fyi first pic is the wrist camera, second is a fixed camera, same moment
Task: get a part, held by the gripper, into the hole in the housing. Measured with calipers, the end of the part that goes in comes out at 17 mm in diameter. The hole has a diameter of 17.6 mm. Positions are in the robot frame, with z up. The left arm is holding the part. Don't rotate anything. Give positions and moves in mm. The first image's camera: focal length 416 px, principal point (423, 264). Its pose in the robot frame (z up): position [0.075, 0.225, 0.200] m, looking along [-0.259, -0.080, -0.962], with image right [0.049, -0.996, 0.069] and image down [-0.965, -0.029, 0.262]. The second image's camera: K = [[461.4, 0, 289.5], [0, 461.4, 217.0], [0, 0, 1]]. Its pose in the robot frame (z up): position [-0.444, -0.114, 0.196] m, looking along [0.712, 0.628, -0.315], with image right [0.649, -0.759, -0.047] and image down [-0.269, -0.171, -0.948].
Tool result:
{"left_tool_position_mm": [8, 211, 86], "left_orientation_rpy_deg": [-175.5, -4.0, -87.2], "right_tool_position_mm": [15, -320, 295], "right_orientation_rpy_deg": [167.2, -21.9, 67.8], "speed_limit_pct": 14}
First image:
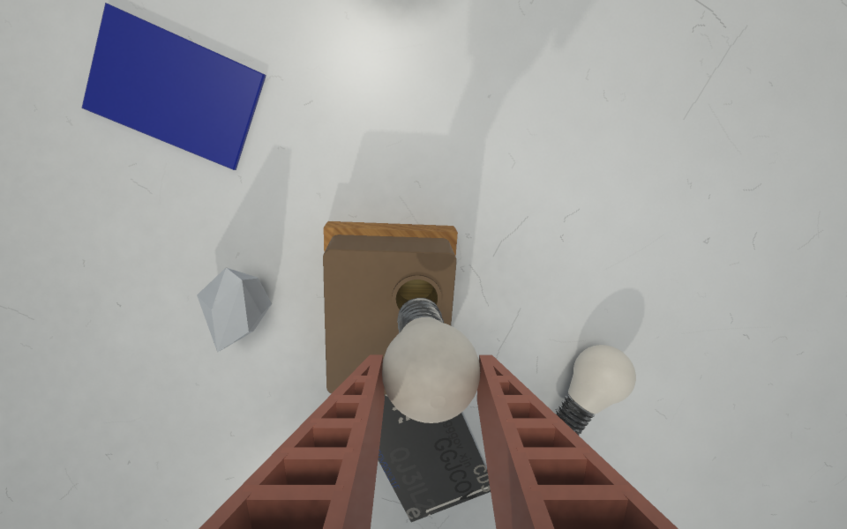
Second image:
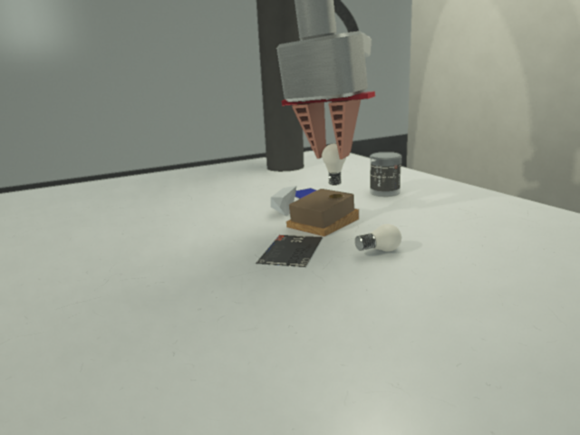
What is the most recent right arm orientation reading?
[167.2, -21.9, 67.8]
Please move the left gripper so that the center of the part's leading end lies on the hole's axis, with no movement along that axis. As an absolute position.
[8, 211, 86]
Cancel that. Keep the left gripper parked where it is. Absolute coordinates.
[8, 211, 86]
